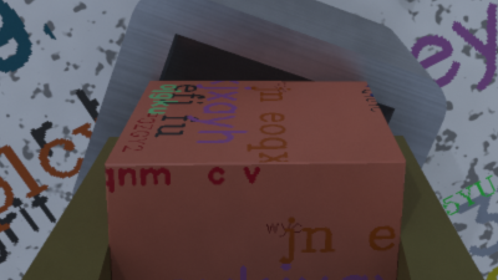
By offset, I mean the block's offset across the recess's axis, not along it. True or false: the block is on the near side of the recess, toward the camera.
False
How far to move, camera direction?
0.6 mm toward the camera.
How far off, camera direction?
0.6 mm too far from the camera.
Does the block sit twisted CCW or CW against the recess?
It sits twisted 19° CCW.
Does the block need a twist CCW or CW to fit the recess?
It needs a 19° twist CW.
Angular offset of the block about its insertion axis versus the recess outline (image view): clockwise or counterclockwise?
counterclockwise
